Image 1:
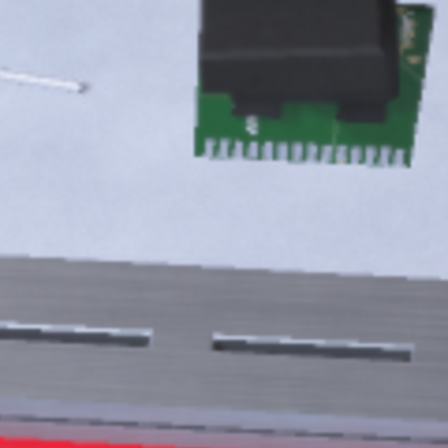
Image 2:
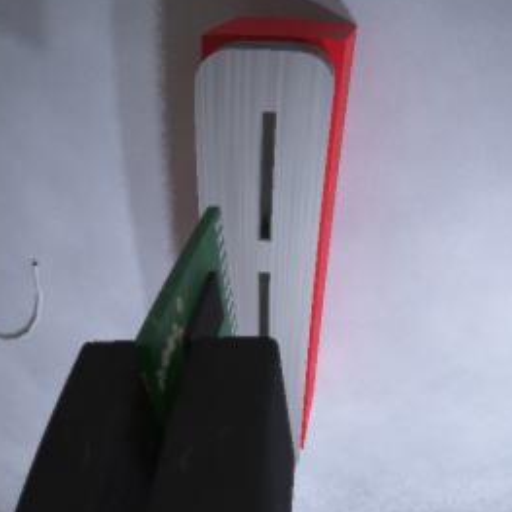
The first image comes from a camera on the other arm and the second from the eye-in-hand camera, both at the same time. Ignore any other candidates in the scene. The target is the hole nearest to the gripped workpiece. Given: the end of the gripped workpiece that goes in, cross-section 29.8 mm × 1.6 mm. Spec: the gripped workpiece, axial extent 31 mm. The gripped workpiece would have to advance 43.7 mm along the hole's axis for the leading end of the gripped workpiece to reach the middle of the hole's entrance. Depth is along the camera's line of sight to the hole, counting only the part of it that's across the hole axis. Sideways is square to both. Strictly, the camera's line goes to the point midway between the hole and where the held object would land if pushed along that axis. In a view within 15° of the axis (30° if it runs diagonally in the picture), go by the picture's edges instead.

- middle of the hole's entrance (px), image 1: (311, 348)
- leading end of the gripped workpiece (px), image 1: (302, 158)
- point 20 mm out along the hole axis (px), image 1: (304, 266)
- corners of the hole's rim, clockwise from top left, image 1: (214, 337), (411, 347), (410, 359), (212, 348)
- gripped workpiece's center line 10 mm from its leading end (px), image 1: (307, 110)
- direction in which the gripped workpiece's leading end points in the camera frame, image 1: [-0.16, 0.60, 0.78]
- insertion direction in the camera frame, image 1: [-0.04, 0.62, 0.78]
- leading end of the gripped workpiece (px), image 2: (228, 301)
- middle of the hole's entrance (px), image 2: (265, 179)
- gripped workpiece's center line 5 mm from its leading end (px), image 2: (222, 320)
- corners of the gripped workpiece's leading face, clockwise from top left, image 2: (208, 206), (220, 205), (246, 380), (236, 380)
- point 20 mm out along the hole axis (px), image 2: (251, 225)
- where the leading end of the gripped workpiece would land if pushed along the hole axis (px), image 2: (266, 175)
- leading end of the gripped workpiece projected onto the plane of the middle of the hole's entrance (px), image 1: (318, 348)

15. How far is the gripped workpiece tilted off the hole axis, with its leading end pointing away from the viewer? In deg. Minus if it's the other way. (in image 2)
7

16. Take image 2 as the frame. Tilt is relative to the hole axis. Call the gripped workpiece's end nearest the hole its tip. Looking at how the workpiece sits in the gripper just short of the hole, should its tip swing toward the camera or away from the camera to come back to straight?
Its tip should swing 7° toward the camera.

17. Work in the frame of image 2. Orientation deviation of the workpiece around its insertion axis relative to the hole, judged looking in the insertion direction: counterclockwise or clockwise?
counterclockwise

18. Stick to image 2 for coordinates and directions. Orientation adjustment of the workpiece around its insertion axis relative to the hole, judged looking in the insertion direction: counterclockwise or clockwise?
clockwise

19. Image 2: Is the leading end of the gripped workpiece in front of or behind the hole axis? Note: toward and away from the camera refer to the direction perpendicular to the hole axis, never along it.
in front

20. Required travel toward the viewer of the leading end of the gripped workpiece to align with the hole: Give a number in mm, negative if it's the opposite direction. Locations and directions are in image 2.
-1.0

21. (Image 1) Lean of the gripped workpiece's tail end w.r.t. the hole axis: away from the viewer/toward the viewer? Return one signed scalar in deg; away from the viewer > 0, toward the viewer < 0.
-2

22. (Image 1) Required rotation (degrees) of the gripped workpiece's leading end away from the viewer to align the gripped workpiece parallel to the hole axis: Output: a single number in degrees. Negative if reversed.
-2
